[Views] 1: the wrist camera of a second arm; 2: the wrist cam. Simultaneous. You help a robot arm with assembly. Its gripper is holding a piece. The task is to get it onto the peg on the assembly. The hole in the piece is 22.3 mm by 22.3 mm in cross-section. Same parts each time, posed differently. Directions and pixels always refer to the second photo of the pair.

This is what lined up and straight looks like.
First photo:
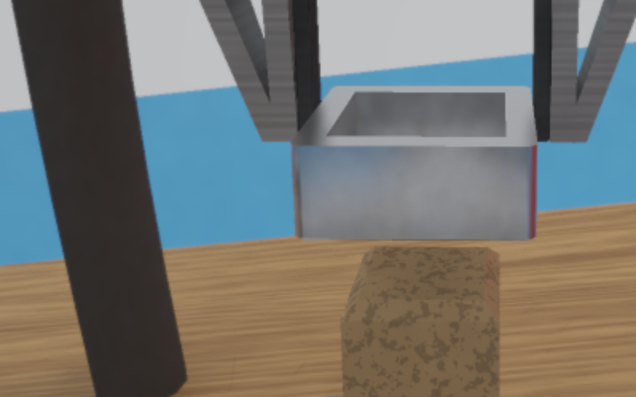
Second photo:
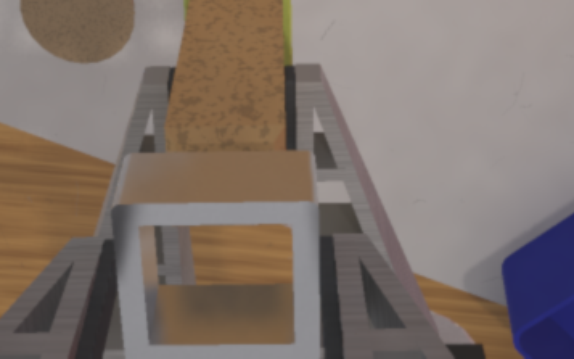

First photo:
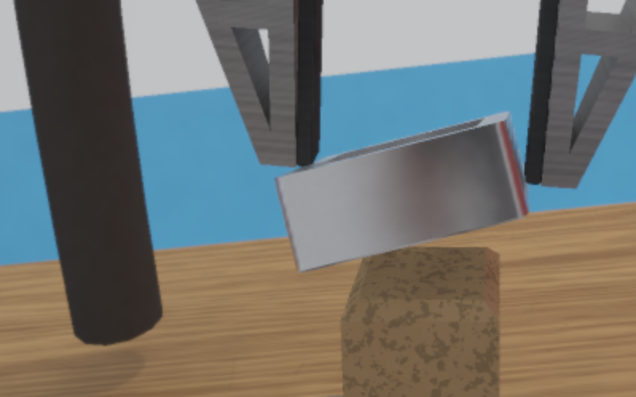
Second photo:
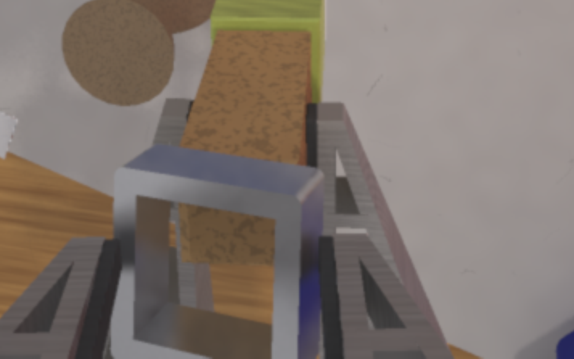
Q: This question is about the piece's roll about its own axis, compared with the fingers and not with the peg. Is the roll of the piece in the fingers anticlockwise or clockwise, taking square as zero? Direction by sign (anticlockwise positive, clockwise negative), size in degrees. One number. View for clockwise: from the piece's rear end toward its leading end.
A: -3
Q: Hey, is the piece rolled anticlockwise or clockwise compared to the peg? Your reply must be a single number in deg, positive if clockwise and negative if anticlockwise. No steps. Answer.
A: 0
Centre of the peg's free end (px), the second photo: [237, 219]
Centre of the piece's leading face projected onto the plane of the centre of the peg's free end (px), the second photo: [237, 220]
